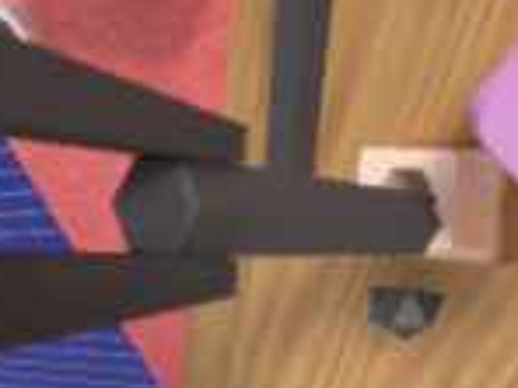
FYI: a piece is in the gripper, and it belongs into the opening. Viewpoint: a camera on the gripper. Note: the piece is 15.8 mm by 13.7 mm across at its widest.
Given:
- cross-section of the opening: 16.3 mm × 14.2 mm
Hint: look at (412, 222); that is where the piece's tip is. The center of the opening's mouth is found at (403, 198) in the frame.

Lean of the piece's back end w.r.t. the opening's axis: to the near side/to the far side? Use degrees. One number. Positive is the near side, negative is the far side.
1

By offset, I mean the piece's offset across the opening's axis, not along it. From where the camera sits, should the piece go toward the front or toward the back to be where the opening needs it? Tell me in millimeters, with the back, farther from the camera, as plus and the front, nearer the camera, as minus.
+3.6 mm

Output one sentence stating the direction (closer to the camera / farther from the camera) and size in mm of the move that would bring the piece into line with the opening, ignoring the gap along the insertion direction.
Move it 3.6 mm farther from the camera.

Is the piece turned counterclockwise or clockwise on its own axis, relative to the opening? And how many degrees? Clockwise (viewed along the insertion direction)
0 degrees

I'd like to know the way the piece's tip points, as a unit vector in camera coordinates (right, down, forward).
[0.41, 0.04, 0.91]

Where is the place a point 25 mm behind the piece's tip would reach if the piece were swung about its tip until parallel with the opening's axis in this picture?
(356, 217)

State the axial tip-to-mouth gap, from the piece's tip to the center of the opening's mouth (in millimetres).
1.3

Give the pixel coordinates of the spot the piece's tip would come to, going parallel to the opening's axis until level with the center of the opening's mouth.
(415, 223)

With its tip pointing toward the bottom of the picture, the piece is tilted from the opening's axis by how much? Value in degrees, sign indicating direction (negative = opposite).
-1

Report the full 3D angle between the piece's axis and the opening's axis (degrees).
2
